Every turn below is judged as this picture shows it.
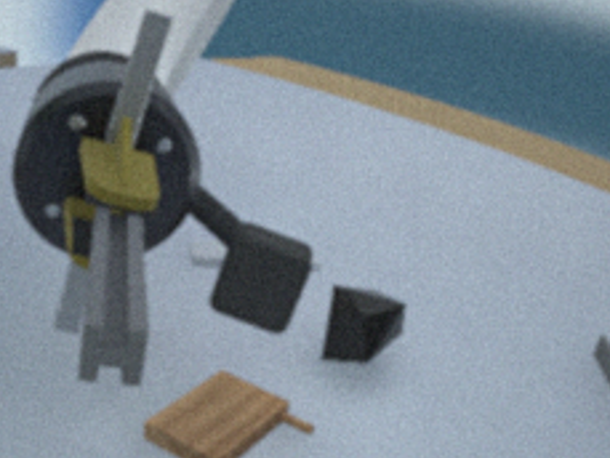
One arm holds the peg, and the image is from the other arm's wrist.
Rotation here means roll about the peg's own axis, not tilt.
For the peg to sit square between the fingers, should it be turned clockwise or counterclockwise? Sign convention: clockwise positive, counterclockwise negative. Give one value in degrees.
8.9
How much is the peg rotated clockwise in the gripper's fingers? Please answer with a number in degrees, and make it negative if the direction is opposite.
-8.9
